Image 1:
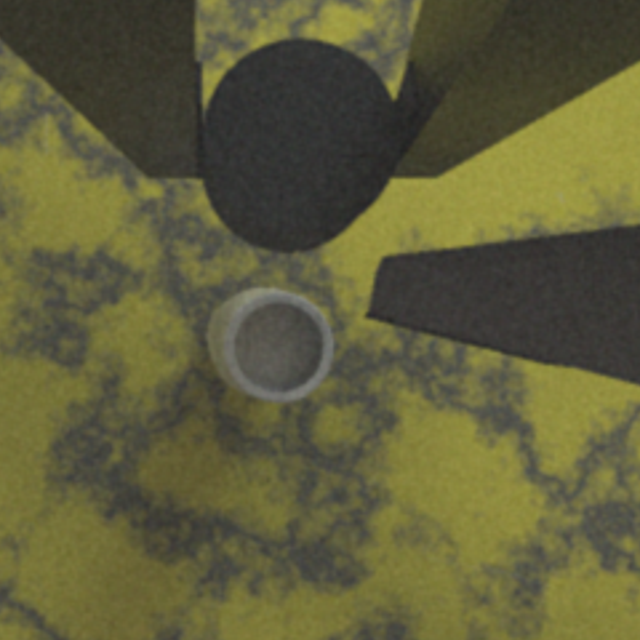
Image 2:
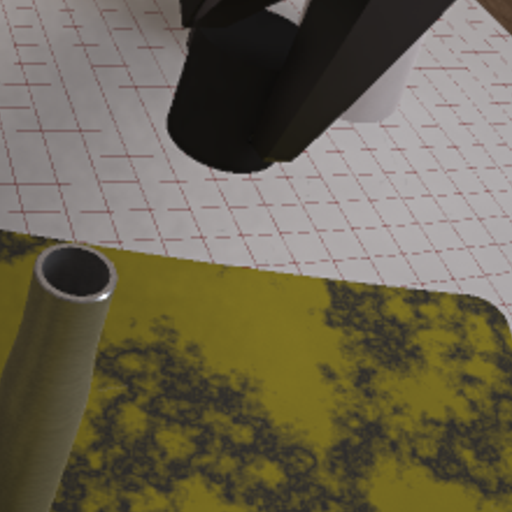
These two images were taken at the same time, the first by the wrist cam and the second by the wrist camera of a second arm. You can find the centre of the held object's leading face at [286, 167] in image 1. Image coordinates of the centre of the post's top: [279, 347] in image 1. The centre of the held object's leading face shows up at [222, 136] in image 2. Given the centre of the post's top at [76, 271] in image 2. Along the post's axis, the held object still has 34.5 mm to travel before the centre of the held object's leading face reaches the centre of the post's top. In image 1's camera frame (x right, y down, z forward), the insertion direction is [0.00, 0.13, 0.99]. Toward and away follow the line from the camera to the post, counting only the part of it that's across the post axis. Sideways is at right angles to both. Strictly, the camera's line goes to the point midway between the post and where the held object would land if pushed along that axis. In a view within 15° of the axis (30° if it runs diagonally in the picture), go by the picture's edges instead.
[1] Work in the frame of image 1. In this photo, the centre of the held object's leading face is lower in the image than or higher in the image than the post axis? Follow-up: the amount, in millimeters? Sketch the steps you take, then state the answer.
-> Leading end at [286, 167], post at [279, 347]
Gap along the axis ≈ 34.5 mm
Pushed straight on, it lands at [272, 192]
Its miss has a component of 154.6 px up in the image
Scale that way ≈ 5.88 px/mm
Offset = 154.6 / 5.88 = 26.3 mm
Answer: Higher, 26.3 mm

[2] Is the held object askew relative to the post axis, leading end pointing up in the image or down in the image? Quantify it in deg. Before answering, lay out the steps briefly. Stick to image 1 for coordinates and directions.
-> Leading end at [286, 167]
20 mm back along its center line: [298, 141]
If it were straight, that would be at [297, 148]
The difference has a component of 7.0 px up in the image
At about 7.73 px/mm, that's 7.0 / 7.73 = 0.9 mm
Its rear end leans asin(0.9 / 20) = 3° that way, so its leading end points down in the image
Answer: Down, 3°

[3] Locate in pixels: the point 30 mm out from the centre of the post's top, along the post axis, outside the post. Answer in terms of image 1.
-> [292, 351]

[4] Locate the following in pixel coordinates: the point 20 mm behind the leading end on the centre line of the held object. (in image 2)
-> [251, 56]

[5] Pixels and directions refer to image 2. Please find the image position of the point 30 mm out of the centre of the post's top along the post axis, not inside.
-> [102, 166]

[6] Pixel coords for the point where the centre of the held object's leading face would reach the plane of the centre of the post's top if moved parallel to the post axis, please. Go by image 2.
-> [183, 255]
